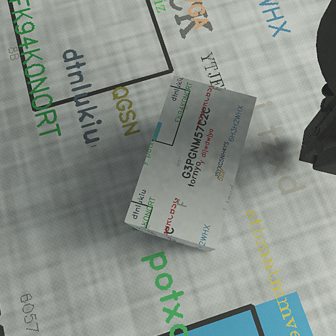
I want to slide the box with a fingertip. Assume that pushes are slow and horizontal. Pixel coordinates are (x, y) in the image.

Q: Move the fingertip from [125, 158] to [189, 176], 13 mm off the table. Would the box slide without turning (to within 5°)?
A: Yes
